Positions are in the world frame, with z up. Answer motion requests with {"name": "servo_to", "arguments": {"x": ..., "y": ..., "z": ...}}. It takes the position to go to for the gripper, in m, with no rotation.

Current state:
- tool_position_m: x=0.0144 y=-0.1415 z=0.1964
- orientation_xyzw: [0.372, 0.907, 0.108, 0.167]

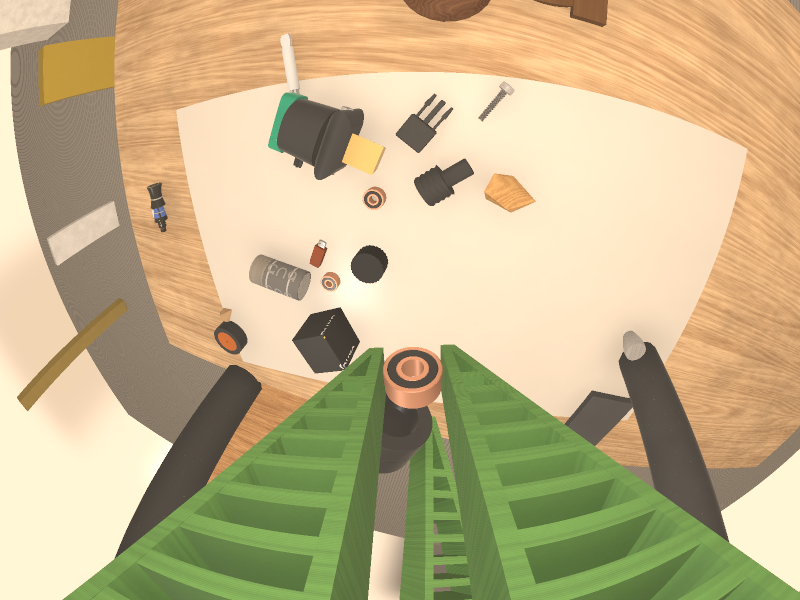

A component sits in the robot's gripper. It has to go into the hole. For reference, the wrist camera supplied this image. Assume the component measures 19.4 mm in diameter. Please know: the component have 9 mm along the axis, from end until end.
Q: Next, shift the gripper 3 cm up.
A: {"name": "servo_to", "arguments": {"x": 0.0144, "y": -0.1415, "z": 0.2264}}
